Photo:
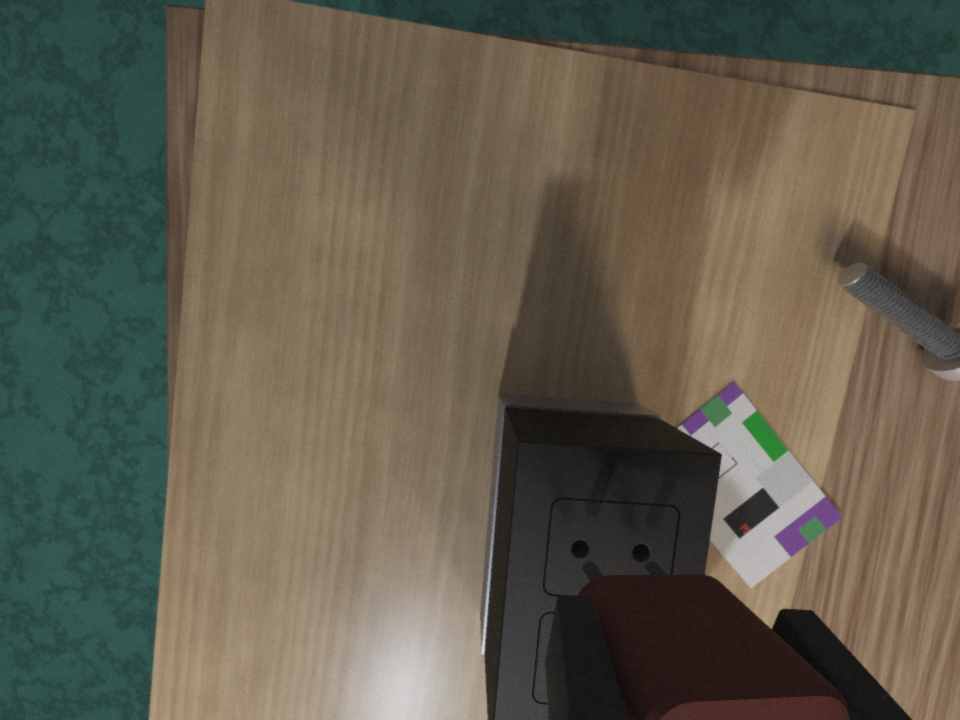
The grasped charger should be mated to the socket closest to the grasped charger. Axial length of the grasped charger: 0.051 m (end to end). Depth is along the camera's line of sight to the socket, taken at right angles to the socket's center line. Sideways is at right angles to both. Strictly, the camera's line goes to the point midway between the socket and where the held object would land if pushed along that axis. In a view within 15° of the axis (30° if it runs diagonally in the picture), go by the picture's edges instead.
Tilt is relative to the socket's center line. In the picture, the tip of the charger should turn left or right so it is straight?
right
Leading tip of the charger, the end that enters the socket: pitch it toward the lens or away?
Away
